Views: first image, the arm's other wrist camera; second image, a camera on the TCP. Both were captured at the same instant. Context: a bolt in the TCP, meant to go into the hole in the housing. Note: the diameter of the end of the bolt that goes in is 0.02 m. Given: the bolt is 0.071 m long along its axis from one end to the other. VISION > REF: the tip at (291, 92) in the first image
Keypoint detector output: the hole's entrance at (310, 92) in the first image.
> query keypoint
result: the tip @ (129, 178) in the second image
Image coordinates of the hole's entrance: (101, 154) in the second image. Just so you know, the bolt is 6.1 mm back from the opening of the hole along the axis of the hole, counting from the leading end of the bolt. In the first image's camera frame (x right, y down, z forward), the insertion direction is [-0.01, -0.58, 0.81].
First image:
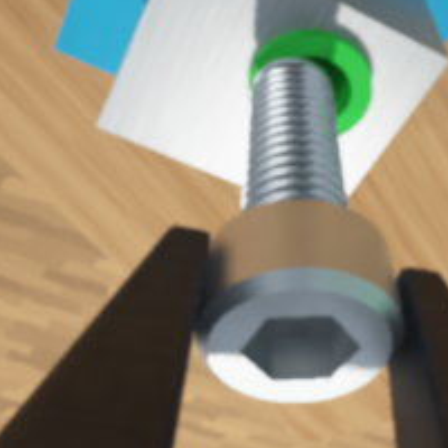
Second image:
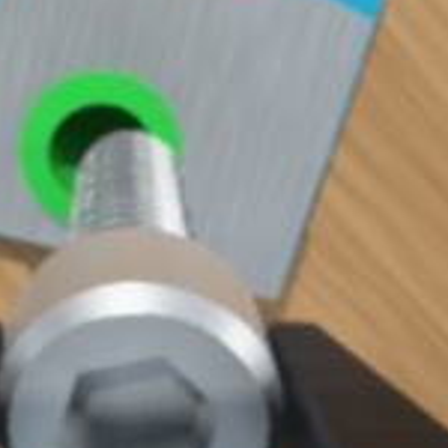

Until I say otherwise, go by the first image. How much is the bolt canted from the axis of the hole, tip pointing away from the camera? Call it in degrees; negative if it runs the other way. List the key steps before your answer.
If it were straight, the bolt would be seen about 32° from end-on
It's seen about 32° from end-on
Its tail end leans 32 - 32 = 0°
Answer: 0
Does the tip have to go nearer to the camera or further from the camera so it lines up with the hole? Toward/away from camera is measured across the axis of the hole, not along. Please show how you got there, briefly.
The first image: tip at (291, 92), hole at (310, 92)
The second image: tip at (129, 178), hole at (101, 154)
Let g be the gap along the axis, d the offset away from the first image's camera, and s the offset to the right in the first image
s ≈ -4.6 mm
In the first image it looks -0.2 mm out along the axis: 0.52 g + 0.85 d + 0.02 s = -0.2
In the second image it looks 4.8 mm out along the axis: 0.34 g - 0.92 d + 0.17 s = 4.8
Solving: g = 6.1 mm, d = -3.8 mm
Answer: Further
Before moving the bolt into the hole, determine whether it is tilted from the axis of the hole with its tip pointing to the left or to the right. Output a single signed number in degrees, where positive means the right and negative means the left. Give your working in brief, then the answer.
Tip at (291, 92)
50 mm back along its center line: (296, 246)
If it were straight, that would be at (286, 244)
The difference has a component of 10.5 px to the right
At about 5.8 px/mm, that's 10.5 / 5.8 = 1.8 mm
Its tail end leans asin(1.8 / 50) = 2° that way, so its tip points to the left
Answer: -2
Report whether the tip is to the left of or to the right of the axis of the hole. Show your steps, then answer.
Tip at (291, 92), hole at (310, 92)
Gap along the axis ≈ 6.1 mm
Pushed straight in, it lands at (292, 79)
Its miss has a component of 18.4 px to the left
Scale that way ≈ 4.02 px/mm
Offset = 18.4 / 4.02 = 4.6 mm
Answer: Left
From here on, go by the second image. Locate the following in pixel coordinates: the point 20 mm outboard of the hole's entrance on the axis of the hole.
(102, 194)
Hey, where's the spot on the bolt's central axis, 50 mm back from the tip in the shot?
(134, 322)
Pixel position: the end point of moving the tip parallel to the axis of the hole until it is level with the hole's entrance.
(128, 167)
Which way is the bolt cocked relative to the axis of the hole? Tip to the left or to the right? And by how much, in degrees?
Right, 2°
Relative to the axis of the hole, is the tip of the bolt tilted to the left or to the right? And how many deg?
Right, 2°
